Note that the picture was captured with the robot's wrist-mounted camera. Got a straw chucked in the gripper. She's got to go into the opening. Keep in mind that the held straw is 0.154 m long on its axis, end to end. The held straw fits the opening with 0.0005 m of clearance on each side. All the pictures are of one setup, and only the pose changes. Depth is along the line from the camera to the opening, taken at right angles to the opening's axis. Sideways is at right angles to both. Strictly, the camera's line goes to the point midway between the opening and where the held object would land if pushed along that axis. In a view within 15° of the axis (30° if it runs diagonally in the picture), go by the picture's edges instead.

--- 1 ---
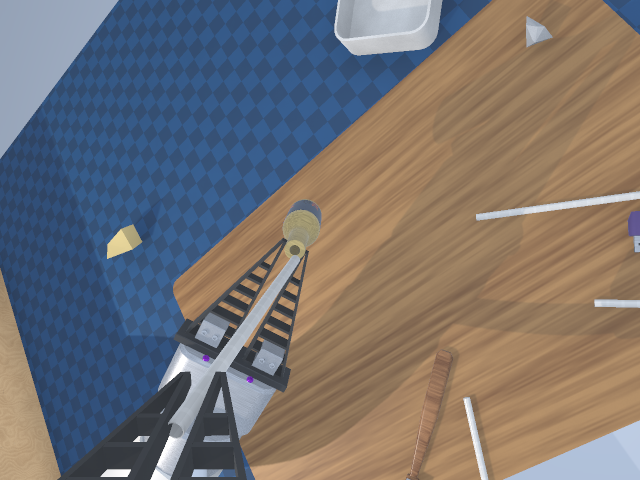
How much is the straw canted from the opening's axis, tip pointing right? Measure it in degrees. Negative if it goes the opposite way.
+7
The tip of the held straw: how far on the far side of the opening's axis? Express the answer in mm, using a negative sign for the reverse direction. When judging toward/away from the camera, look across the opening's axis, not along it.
+5
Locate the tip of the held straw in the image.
[295, 259]
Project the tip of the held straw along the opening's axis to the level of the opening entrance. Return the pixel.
[295, 258]
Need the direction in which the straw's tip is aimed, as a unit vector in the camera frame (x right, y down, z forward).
[0.17, -0.29, 0.94]

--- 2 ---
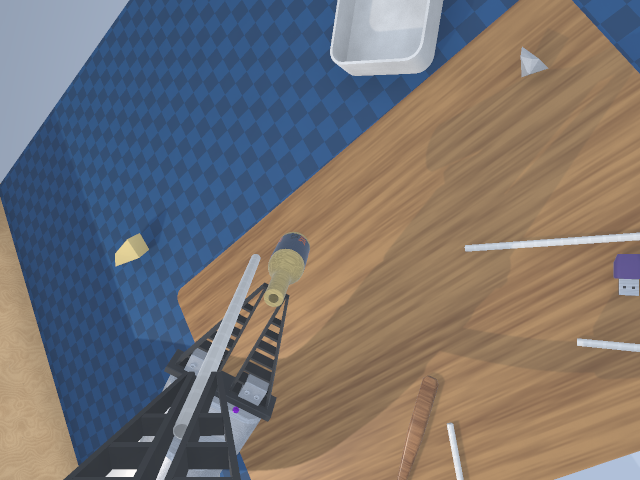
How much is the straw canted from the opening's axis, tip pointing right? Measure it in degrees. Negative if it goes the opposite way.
-3
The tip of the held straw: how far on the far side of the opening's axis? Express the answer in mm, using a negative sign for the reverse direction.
-21
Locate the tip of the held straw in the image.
[255, 258]
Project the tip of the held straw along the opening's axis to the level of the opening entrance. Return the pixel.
[256, 257]
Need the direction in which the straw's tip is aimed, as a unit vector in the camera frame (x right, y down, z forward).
[0.00, -0.29, 0.96]

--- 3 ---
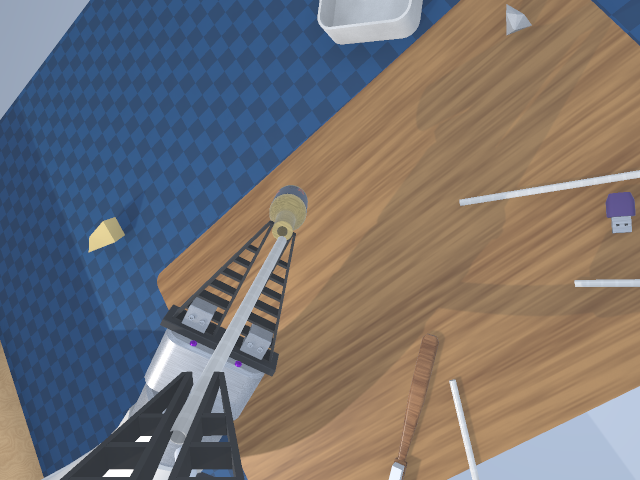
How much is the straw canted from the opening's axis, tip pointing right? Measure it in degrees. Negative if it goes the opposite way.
+5
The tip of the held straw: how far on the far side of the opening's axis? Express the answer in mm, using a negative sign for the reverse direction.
+4
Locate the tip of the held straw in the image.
[282, 240]
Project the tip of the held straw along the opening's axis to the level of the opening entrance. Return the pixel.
[282, 238]
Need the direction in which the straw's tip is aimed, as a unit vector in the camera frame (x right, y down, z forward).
[0.11, -0.38, 0.92]

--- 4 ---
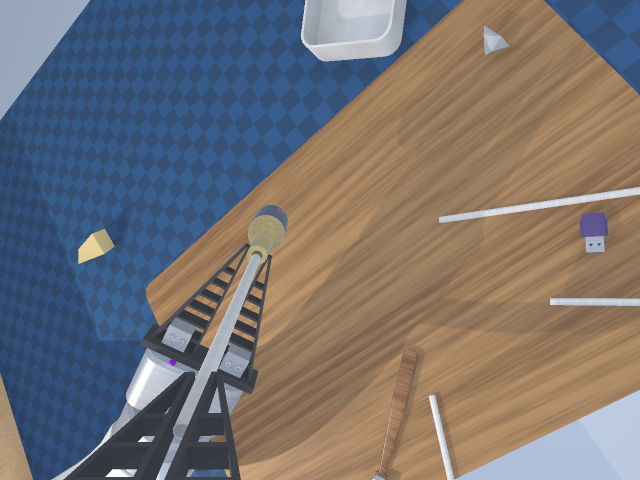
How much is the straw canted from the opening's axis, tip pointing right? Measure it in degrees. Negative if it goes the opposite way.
0
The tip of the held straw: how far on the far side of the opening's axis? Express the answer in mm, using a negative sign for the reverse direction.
0
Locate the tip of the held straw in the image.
[255, 258]
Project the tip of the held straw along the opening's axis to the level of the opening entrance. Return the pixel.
[257, 255]
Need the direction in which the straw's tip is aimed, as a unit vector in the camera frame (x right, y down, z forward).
[0.00, -0.29, 0.96]

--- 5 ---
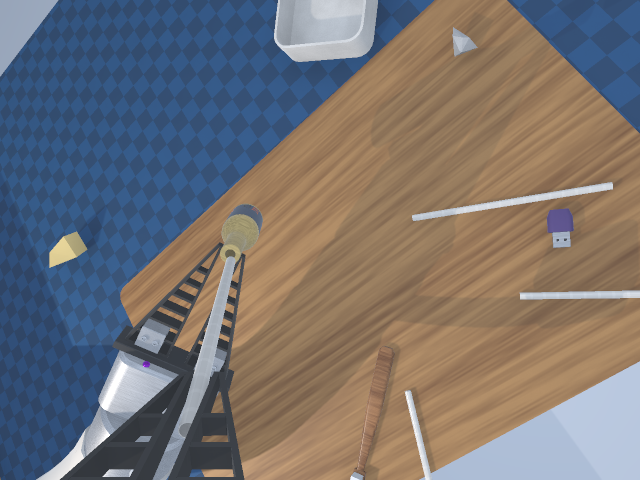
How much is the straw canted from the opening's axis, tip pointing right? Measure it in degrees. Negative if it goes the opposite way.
-3
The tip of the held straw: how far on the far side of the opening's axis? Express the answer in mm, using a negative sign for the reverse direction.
+1
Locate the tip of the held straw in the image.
[230, 260]
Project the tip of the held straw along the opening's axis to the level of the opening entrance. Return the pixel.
[232, 257]
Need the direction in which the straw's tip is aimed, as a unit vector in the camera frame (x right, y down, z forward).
[-0.11, -0.28, 0.95]

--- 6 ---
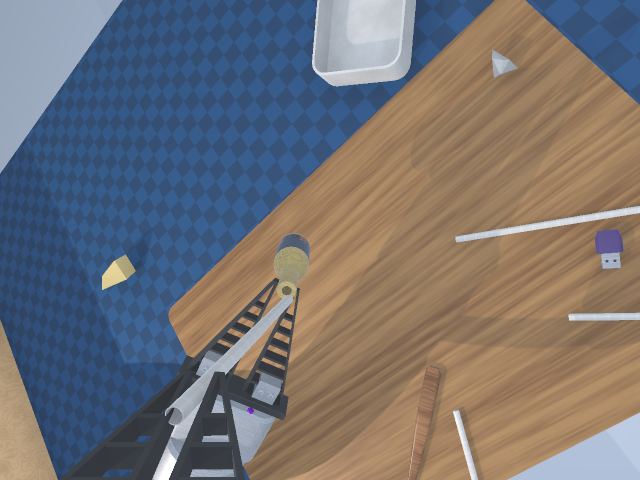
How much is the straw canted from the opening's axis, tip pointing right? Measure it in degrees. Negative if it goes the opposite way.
+10
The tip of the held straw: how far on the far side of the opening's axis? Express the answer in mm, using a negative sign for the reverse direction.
0
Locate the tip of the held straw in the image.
[288, 299]
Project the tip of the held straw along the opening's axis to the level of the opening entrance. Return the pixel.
[289, 290]
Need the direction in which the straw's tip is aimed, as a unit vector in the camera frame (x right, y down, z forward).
[0.14, -0.10, 0.99]

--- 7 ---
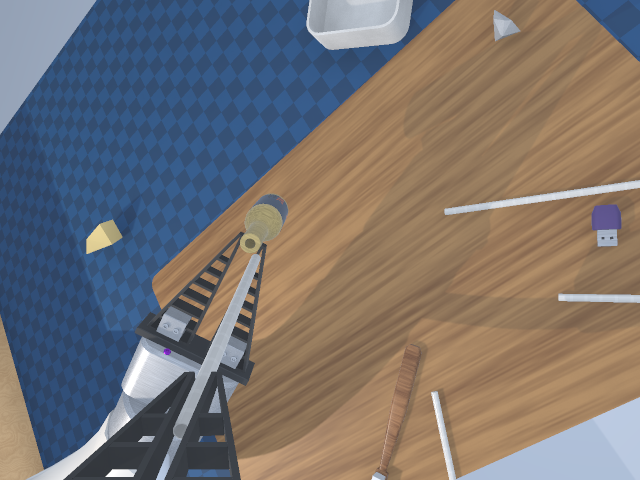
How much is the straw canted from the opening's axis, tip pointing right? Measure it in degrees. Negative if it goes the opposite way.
-2
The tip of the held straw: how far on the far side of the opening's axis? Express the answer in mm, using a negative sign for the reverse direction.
+6
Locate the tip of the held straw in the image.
[255, 258]
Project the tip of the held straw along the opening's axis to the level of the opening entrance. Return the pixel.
[256, 257]
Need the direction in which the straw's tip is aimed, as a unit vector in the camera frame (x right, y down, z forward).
[0.00, -0.29, 0.96]

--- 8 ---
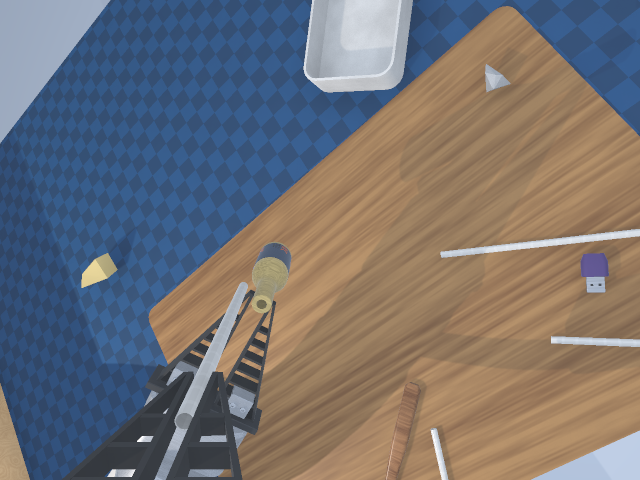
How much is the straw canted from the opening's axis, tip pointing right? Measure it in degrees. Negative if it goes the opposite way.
0
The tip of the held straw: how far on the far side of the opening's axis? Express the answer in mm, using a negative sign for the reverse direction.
-8
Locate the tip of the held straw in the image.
[243, 286]
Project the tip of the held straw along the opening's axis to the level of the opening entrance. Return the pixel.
[243, 285]
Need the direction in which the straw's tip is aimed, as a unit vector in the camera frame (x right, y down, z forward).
[-0.06, -0.16, 0.99]
